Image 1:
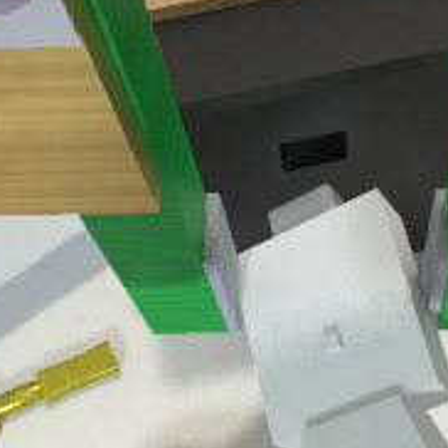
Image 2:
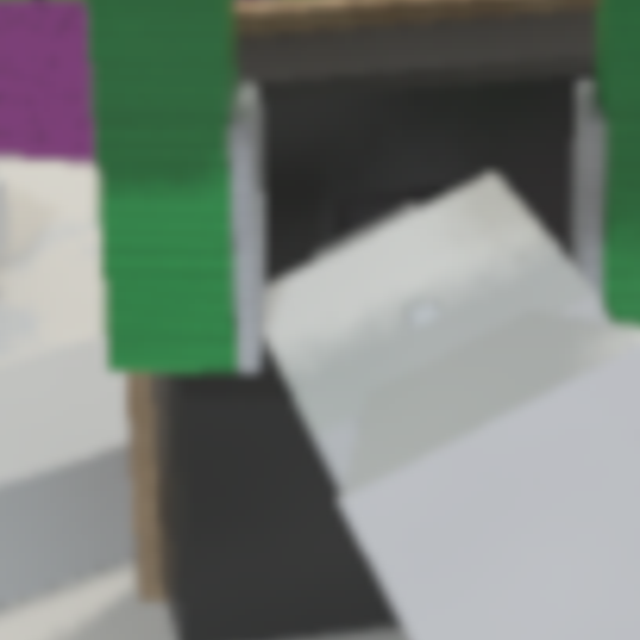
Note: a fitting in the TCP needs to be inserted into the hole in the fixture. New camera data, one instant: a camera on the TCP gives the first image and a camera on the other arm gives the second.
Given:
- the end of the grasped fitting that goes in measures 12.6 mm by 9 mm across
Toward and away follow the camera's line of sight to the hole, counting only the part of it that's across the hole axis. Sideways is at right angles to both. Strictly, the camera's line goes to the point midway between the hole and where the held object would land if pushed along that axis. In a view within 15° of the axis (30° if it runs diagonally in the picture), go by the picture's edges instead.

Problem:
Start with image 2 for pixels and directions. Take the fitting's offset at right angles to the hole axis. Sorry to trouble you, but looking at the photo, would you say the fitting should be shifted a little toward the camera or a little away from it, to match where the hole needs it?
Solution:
away
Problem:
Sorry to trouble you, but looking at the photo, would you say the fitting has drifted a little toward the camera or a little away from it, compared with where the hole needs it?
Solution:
toward
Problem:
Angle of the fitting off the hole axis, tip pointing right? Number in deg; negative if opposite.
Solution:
-2
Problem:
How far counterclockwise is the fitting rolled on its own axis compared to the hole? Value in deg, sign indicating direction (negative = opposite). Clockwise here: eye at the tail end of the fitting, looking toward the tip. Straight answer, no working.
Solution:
+23
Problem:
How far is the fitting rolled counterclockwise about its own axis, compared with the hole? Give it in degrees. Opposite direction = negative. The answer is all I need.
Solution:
+23
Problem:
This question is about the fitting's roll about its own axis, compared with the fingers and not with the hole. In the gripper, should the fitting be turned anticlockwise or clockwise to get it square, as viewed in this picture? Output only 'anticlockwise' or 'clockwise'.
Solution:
clockwise
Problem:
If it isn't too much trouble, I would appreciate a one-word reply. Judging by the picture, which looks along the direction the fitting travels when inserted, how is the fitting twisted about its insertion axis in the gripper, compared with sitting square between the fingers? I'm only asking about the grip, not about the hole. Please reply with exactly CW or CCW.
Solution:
CCW
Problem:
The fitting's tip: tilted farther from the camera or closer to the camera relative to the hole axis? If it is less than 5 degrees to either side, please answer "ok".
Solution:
ok
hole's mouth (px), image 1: (314, 151)
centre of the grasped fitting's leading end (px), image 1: (307, 207)
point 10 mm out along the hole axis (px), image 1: (325, 197)
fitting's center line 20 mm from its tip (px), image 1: (334, 304)
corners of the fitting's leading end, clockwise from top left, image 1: (268, 211), (326, 183), (345, 203), (289, 230)
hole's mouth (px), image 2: (392, 229)
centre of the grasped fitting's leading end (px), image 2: (380, 261)
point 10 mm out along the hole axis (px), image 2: (411, 262)
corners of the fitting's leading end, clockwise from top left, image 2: (315, 254), (413, 204), (444, 268), (347, 317)
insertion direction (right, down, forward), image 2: [-0.20, -0.30, 0.93]
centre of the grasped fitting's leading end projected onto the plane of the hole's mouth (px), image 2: (358, 220)
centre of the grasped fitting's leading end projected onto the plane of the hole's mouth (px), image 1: (293, 151)
